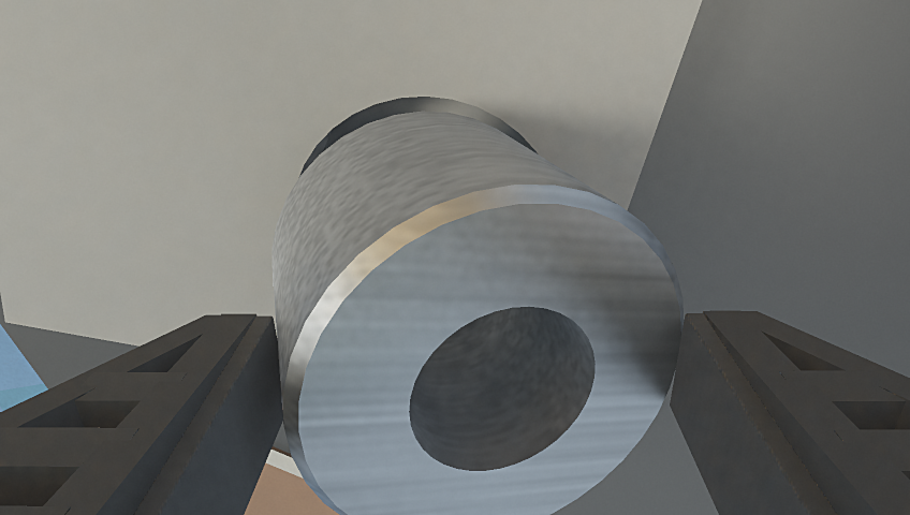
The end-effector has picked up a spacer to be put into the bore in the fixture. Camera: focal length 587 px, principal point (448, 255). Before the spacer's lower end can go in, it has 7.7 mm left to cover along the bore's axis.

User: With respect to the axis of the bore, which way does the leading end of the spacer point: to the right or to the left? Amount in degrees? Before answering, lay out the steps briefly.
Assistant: Leading end at (422, 257)
20 mm back along its center line: (471, 337)
If it were straight, that would be at (407, 343)
The difference has a component of 61.9 px to the right
At about 9.7 px/mm, that's 61.9 / 9.7 = 6.4 mm
Its back end leans asin(6.4 / 20) = 19° that way, so its leading end points to the left
Answer: 19° left
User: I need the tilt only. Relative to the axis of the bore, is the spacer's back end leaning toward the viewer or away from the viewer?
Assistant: toward
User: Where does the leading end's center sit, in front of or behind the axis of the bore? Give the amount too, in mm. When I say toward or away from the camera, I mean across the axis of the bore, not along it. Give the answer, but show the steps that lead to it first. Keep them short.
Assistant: Leading end at (422, 257), bore at (425, 233)
Gap along the axis ≈ 7.7 mm
Pushed straight in, it lands at (426, 233)
Its miss has a component of 0.4 px away from the viewer
Scale that way ≈ 6.3 px/mm
Offset = 0.4 / 6.3 = 0.1 mm
Answer: 0.1 mm behind
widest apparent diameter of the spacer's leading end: 290 px
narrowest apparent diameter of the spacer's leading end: 254 px
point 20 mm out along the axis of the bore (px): (413, 304)
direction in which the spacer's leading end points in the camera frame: [-0.29, -0.41, 0.86]
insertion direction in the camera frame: [0.04, -0.44, 0.90]
